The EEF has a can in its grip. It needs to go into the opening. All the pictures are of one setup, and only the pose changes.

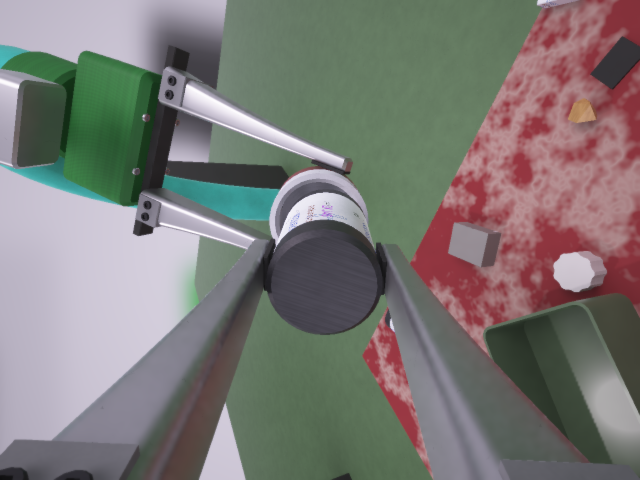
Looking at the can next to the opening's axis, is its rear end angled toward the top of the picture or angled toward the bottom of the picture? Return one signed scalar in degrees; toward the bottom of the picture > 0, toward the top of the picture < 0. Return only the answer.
+3
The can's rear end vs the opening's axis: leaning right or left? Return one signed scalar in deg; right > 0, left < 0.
-2
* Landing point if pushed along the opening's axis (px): (325, 223)

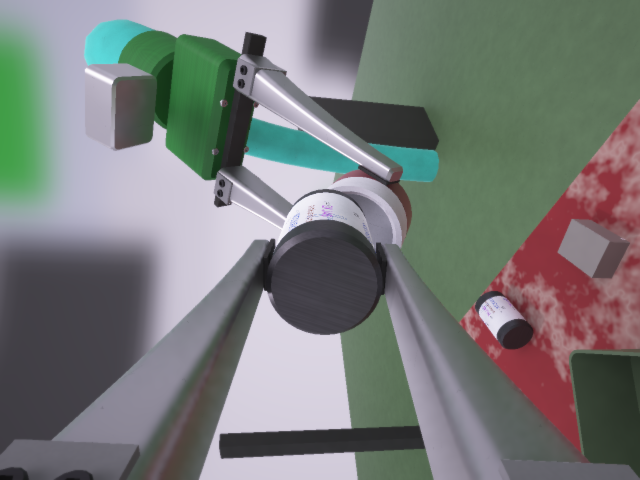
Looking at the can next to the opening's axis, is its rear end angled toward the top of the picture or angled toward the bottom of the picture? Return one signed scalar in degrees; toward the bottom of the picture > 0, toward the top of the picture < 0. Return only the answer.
-6
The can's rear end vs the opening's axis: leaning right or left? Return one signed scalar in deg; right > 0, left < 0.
+19
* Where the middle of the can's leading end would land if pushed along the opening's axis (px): (330, 222)

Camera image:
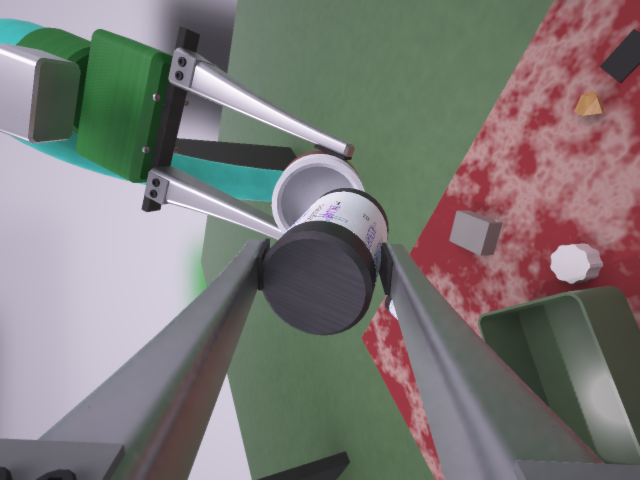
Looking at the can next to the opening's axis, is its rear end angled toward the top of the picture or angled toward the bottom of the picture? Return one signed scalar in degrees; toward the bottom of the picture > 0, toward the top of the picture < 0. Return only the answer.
+2
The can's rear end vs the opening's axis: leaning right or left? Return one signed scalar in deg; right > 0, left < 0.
-13
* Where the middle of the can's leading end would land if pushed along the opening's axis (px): (346, 215)

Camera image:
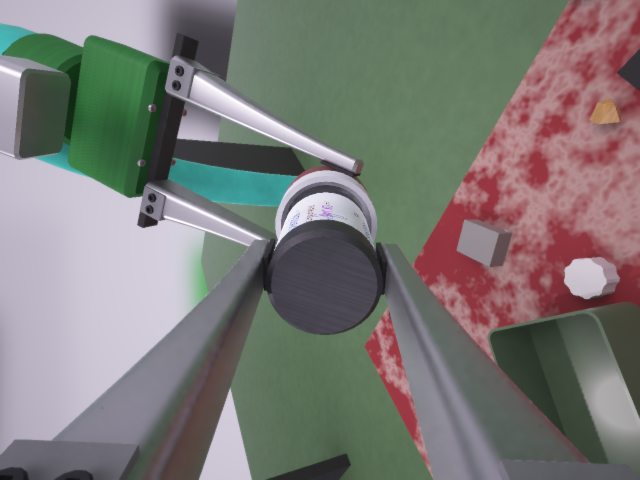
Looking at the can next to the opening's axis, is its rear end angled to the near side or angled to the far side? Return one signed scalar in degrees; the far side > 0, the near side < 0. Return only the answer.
0
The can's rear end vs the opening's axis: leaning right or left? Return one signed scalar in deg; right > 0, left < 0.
0
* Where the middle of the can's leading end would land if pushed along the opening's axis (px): (326, 226)

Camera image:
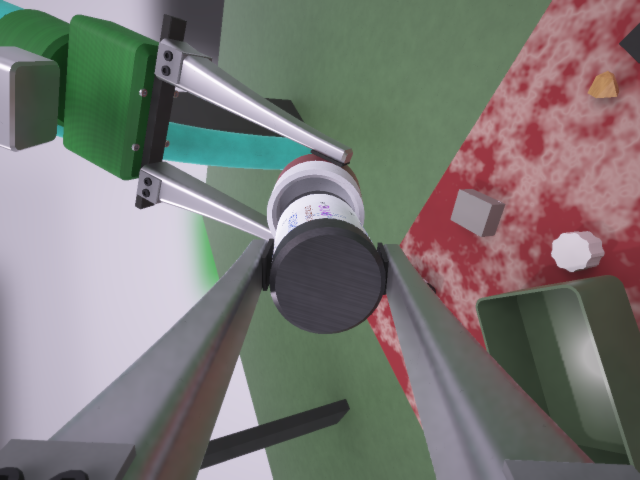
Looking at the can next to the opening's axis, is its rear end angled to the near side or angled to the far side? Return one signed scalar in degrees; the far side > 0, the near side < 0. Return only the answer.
-9
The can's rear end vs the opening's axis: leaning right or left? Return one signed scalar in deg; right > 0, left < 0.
+4
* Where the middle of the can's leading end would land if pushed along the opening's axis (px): (318, 220)

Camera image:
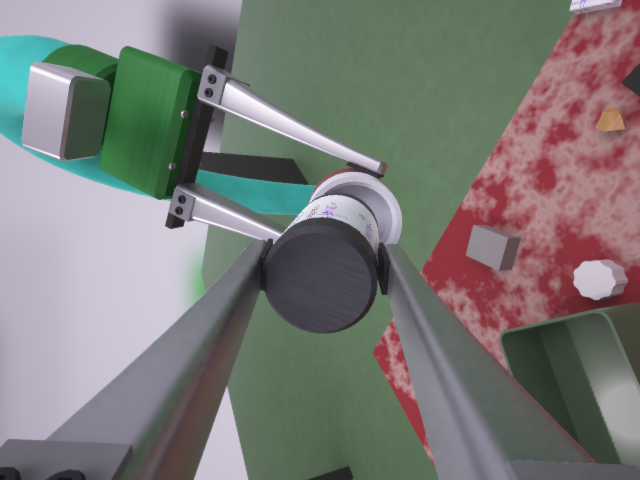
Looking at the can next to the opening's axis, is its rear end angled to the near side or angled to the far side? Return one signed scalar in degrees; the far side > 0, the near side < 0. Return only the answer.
-2
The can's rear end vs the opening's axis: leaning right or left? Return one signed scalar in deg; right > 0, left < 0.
-7
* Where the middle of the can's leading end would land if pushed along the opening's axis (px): (337, 224)

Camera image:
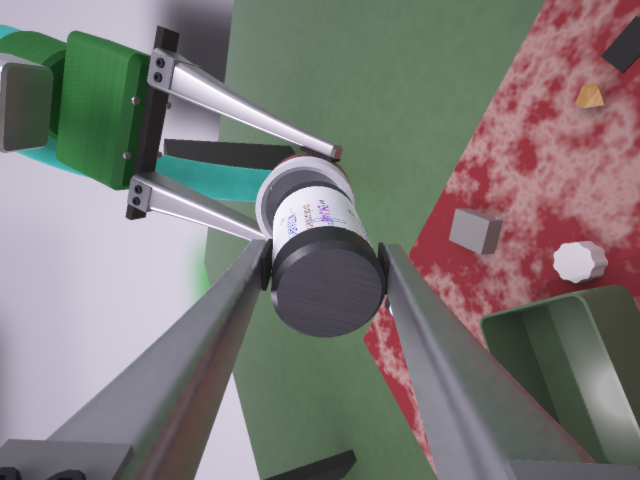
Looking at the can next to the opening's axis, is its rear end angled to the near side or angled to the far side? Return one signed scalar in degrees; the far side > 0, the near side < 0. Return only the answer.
+5
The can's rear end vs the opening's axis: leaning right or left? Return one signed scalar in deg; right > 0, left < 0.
+8
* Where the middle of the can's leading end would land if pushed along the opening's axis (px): (314, 214)

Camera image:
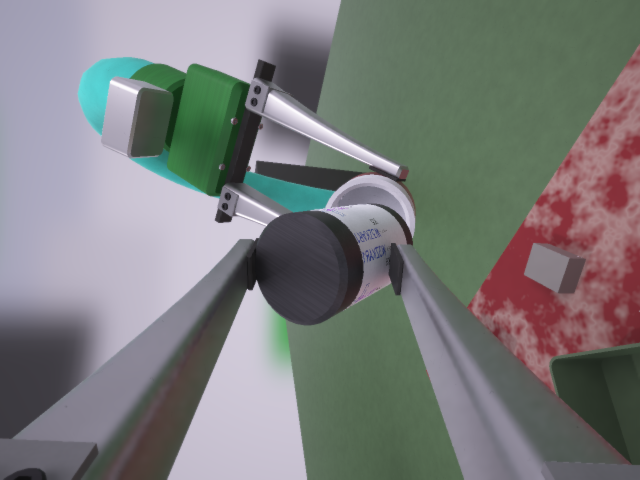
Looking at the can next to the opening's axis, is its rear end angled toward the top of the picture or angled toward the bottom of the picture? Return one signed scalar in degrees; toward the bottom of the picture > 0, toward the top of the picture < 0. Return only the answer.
-6
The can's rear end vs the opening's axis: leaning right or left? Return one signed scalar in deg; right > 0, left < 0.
-19
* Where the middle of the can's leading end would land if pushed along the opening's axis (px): (380, 230)
